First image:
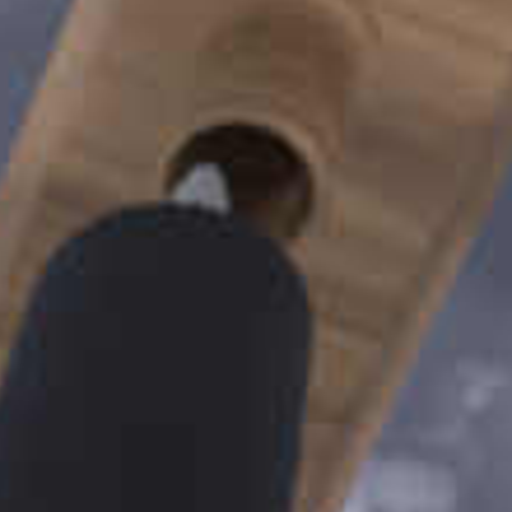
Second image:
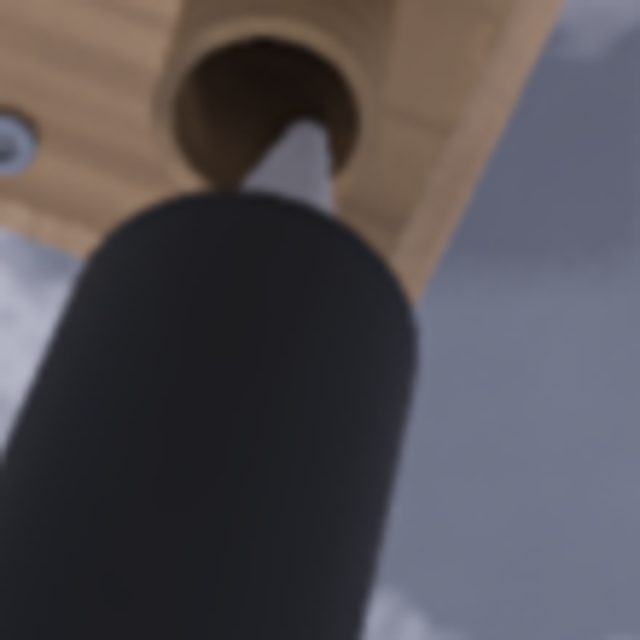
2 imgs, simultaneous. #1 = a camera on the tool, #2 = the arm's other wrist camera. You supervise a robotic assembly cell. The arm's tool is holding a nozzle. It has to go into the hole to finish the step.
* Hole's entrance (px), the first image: (239, 190)
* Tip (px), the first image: (205, 177)
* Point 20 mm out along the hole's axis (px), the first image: (196, 321)
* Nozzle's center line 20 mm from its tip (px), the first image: (176, 306)
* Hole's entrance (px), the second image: (265, 120)
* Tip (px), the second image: (307, 138)
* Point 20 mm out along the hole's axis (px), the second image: (226, 291)
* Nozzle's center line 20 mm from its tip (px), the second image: (252, 313)
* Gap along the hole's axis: 0.2 mm
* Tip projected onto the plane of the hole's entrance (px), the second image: (307, 136)
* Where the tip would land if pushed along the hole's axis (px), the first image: (206, 176)
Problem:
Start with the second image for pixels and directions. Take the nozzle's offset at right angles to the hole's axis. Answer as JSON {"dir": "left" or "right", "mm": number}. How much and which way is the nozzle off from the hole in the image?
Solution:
{"dir": "right", "mm": 2.8}
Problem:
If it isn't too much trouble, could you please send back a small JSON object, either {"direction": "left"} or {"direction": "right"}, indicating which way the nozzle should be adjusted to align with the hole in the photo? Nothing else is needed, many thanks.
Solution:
{"direction": "left"}
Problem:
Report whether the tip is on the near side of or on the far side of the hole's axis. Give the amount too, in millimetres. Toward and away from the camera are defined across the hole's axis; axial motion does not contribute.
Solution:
0.6 mm to the far side
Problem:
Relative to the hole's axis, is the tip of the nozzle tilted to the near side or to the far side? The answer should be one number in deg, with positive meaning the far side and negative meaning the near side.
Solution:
-1
